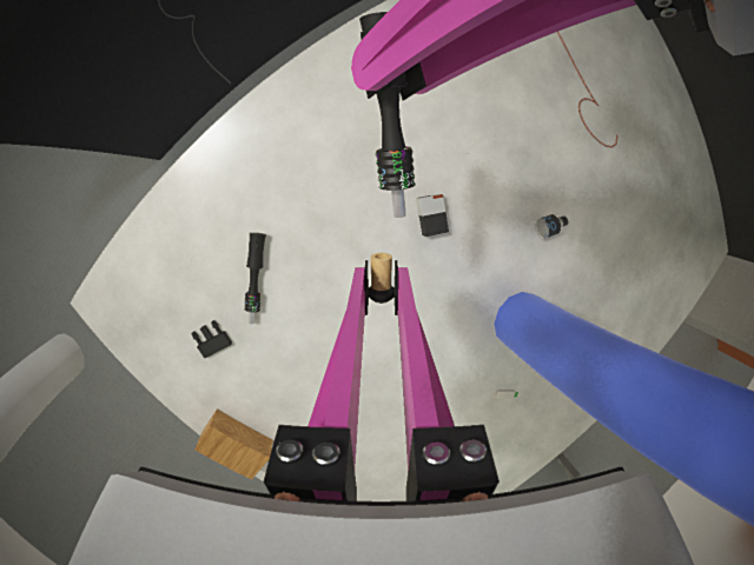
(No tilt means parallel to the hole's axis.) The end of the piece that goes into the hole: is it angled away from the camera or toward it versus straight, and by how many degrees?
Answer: Away from the camera, 4°
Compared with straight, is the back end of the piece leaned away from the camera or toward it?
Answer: Toward the camera
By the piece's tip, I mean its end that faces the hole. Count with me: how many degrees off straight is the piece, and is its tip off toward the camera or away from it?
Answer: 4 degrees, away from the camera.
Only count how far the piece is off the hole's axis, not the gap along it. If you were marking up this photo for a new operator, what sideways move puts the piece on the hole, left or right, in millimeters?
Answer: Left, 8.9 mm
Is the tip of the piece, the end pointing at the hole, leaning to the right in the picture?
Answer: Yes
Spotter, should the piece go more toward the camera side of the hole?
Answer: Yes
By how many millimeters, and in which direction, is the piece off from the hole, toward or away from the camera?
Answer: 4.1 mm away from the camera
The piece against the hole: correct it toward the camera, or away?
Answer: toward the camera
